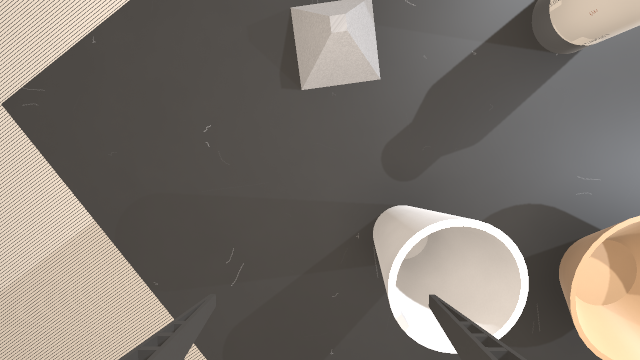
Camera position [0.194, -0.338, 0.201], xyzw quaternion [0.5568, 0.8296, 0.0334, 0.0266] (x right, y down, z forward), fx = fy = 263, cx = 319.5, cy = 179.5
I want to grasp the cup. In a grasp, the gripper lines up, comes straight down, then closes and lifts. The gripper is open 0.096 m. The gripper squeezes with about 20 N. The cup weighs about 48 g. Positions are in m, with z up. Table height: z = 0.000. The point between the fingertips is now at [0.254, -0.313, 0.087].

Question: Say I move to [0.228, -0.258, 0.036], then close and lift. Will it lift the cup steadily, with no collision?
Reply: Yes.
